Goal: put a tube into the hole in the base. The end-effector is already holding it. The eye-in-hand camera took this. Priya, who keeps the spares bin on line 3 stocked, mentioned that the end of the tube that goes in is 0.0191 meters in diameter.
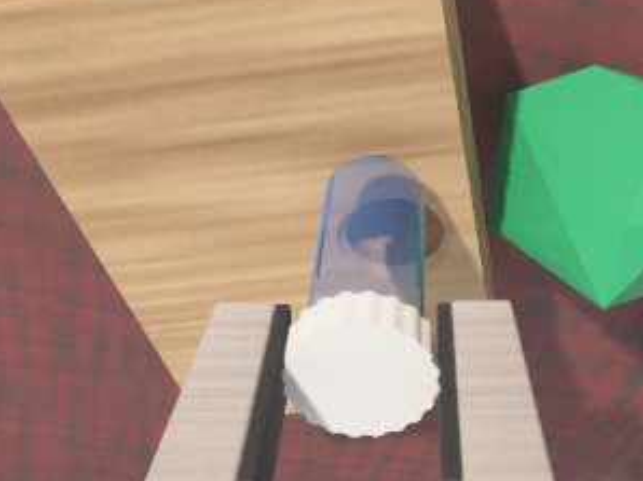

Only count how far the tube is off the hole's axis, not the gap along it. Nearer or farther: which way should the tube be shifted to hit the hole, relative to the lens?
Farther
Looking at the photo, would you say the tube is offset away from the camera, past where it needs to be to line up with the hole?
No
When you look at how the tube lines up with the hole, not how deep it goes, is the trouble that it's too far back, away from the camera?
No
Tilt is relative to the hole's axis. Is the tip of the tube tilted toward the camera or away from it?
away
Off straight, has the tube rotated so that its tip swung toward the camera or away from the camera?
Away from the camera
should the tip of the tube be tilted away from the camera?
no
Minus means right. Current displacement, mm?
4.3 mm
